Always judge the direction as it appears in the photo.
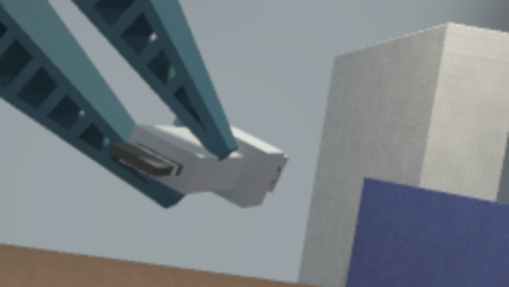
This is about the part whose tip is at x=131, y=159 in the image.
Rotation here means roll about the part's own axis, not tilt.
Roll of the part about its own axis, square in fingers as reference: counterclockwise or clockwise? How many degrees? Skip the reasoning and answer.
25.0° counterclockwise
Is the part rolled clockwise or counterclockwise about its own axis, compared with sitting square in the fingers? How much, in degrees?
25.0° counterclockwise
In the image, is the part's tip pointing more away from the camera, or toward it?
toward
